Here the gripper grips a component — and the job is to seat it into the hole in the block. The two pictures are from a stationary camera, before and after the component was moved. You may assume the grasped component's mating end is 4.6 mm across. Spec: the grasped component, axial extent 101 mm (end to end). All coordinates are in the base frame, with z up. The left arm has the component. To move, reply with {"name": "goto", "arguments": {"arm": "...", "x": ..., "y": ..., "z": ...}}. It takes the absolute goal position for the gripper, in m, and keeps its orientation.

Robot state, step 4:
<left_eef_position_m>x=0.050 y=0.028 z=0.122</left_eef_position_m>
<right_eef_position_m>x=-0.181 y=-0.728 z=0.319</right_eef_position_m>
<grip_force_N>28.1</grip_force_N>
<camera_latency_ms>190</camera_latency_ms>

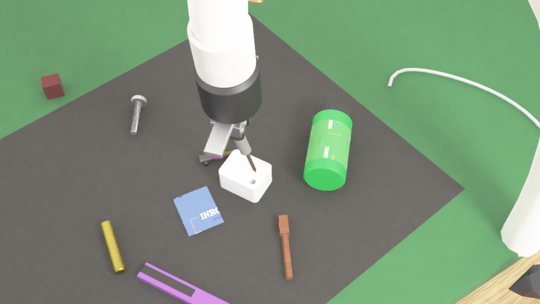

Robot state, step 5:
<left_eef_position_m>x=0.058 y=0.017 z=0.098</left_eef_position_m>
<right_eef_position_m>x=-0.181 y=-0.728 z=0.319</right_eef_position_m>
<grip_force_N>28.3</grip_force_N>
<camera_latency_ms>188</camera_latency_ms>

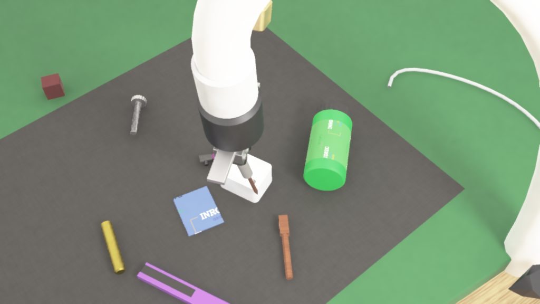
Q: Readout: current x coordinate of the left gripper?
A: 0.058
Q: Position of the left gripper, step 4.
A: x=0.050 y=0.028 z=0.122
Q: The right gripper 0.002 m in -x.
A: {"name": "goto", "arguments": {"arm": "right", "x": -0.183, "y": -0.728, "z": 0.319}}
